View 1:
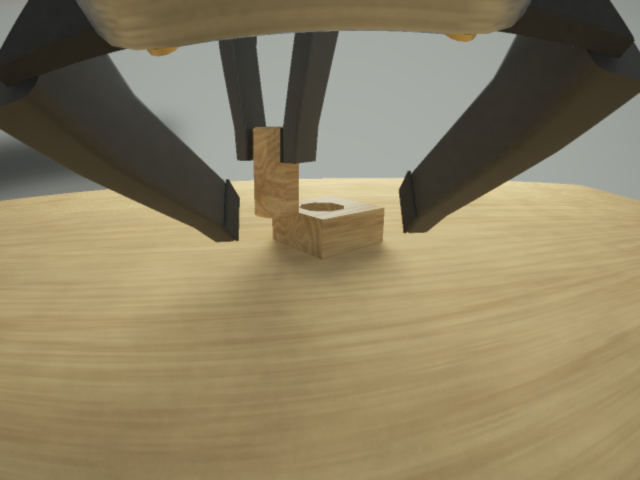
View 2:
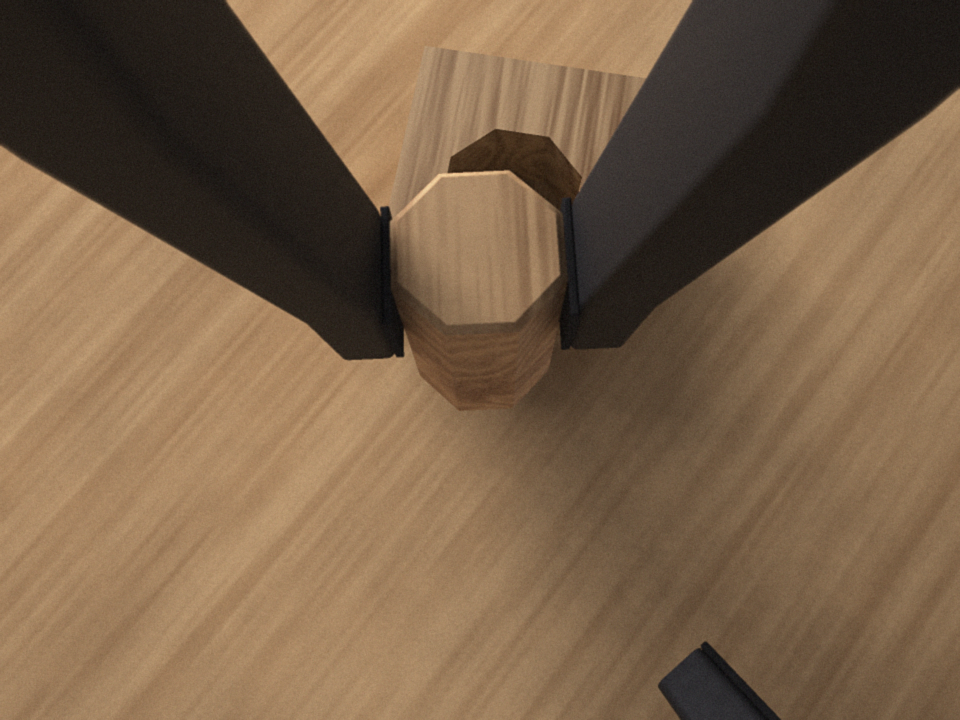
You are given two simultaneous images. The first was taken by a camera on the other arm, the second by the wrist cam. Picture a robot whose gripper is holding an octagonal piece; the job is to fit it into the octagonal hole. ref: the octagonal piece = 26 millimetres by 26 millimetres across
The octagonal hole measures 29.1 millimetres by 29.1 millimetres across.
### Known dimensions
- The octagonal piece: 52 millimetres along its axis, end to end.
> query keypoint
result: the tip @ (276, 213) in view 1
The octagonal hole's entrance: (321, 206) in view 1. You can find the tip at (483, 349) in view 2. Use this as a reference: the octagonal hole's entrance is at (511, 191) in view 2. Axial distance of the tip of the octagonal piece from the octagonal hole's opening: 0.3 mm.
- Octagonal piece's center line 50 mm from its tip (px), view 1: (276, 129)
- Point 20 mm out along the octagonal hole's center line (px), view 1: (322, 176)
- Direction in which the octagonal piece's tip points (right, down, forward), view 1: [-0.01, 0.96, 0.28]
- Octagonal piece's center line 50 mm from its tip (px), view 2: (477, 251)
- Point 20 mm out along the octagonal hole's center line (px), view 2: (513, 144)
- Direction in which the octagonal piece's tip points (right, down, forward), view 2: [0.02, 0.28, 0.96]
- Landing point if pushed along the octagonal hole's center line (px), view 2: (483, 349)
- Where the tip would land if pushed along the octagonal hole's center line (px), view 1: (276, 214)
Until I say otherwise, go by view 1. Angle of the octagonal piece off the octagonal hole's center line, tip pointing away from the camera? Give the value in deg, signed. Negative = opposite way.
-1
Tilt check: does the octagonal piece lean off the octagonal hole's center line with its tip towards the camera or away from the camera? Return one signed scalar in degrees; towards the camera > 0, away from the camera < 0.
1
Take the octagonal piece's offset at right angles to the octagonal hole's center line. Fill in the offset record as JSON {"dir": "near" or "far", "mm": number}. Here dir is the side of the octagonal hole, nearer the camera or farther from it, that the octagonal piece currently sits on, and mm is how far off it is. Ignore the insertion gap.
{"dir": "near", "mm": 22.3}
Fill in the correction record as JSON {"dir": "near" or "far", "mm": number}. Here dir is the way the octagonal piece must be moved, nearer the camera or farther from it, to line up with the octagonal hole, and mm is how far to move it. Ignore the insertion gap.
{"dir": "far", "mm": 22.3}
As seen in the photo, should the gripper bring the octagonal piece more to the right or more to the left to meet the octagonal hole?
It should bring it more to the right.
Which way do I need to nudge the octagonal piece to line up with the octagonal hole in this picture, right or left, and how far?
Right, 28.6 mm
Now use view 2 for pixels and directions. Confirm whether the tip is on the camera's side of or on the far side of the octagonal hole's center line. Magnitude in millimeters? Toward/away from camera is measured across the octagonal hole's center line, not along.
Camera's side, 35.9 mm
